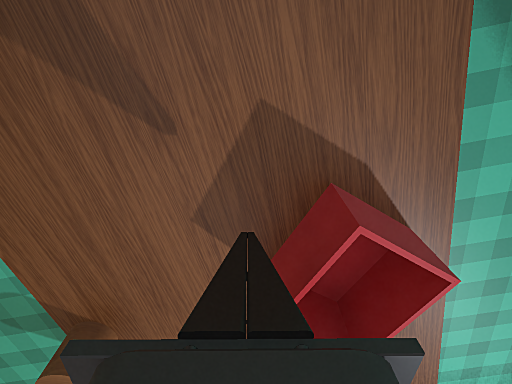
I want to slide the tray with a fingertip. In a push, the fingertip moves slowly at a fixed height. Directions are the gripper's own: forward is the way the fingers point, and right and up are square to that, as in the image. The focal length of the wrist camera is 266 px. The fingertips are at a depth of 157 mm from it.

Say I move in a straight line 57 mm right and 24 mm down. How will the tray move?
It slides, and turns clockwise by about 10° (seen from above).

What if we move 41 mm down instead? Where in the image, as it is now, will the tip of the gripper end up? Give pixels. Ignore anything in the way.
(246, 287)

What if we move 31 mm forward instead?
(247, 209)

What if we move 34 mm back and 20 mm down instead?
(246, 309)

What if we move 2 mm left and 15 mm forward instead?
(243, 222)
